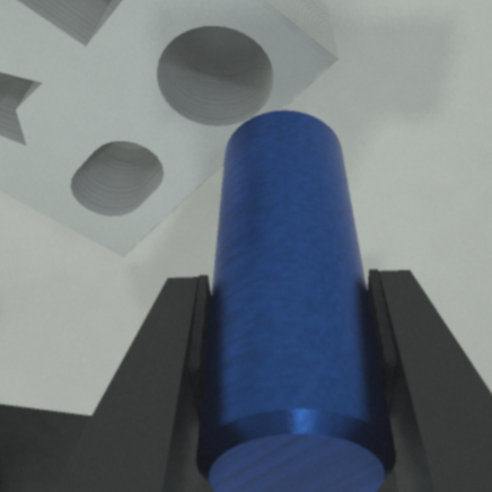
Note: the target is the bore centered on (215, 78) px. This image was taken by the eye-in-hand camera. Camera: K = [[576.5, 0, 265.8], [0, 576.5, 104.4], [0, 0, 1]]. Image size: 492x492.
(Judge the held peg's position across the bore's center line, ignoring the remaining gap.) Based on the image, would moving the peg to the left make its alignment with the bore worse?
No

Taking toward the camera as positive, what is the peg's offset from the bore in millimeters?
-7.2 mm
